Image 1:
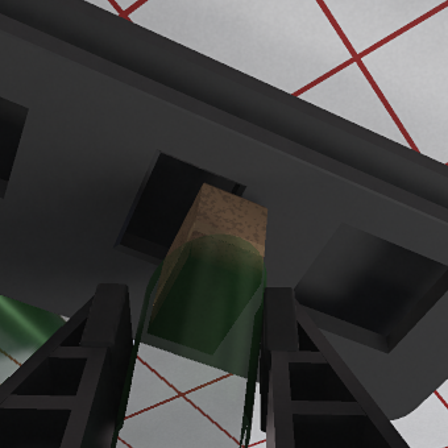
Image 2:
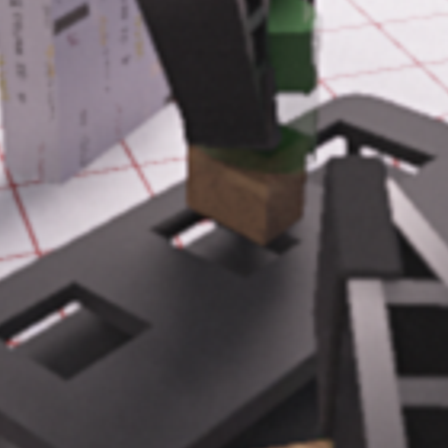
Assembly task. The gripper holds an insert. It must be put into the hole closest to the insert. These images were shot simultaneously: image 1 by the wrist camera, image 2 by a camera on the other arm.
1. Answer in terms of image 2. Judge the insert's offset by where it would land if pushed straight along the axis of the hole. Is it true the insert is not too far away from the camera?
No

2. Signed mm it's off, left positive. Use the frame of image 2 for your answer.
-4.0 mm

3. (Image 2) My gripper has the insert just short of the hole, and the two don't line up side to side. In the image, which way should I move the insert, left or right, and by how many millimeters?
Left, 4.0 mm

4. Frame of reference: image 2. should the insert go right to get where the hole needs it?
no

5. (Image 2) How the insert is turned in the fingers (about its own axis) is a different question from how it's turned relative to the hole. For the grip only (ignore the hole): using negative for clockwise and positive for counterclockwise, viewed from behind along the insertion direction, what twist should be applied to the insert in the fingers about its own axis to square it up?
22.6°

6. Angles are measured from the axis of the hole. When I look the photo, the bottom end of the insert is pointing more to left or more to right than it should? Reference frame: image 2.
left

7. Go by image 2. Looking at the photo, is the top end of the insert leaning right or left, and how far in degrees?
Right, 1.8°
